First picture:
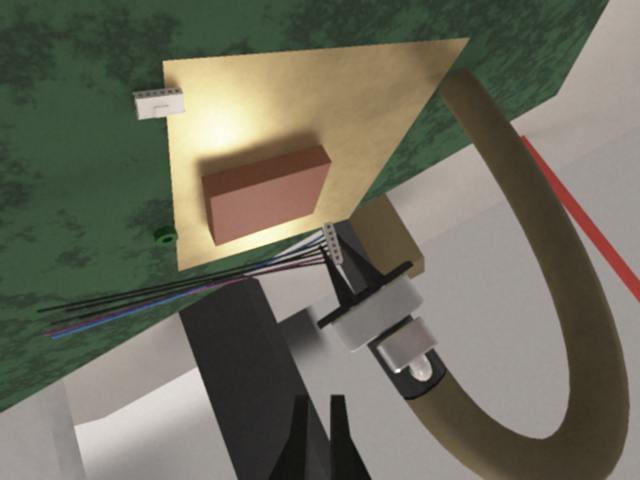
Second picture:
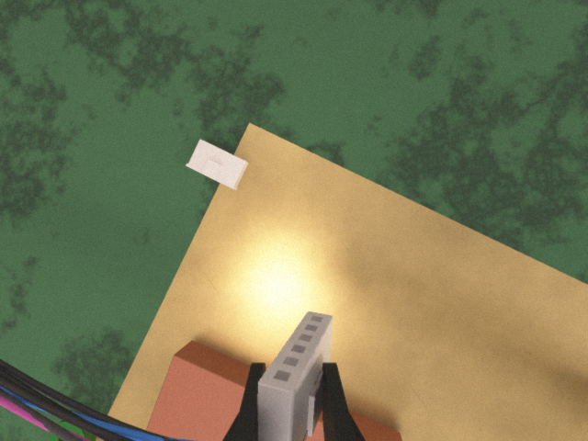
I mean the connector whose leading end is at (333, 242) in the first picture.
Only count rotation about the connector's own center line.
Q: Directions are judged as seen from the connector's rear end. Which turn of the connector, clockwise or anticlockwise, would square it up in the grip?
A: clockwise

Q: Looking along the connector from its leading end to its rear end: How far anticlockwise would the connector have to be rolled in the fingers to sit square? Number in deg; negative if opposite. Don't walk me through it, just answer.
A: 19

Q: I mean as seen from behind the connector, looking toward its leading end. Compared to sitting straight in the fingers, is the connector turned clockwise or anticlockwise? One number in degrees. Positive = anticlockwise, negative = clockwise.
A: 19

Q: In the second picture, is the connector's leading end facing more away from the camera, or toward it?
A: toward

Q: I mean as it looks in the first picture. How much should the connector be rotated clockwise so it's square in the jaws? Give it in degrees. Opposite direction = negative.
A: -19
